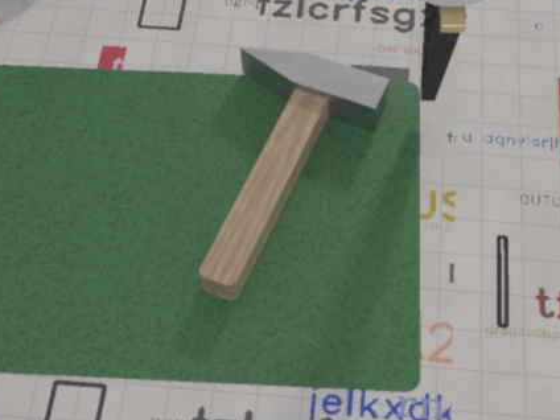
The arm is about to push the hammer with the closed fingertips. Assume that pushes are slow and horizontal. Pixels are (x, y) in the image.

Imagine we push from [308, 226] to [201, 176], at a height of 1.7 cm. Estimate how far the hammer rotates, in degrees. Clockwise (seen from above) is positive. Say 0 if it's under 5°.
31
